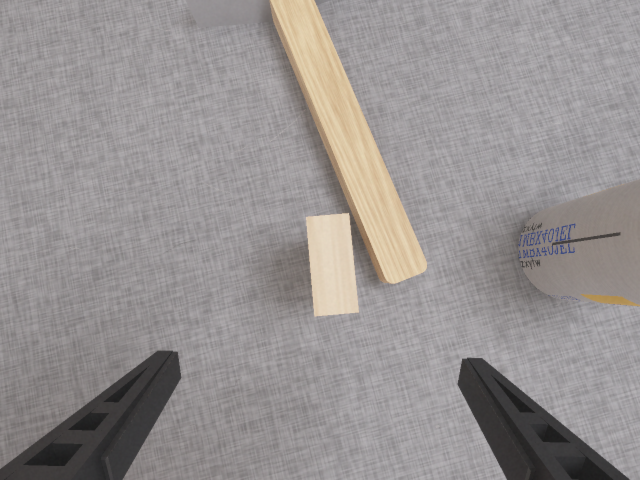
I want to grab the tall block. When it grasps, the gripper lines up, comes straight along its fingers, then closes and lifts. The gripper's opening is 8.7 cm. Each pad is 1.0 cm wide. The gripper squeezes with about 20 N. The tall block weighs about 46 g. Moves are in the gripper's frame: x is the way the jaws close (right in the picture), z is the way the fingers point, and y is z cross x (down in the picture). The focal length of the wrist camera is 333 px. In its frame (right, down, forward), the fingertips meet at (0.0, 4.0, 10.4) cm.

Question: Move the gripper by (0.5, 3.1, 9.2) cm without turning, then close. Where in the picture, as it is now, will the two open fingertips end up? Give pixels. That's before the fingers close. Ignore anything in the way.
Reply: (256, 304) and (400, 308)

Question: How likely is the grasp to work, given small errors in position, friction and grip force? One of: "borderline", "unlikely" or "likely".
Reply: borderline
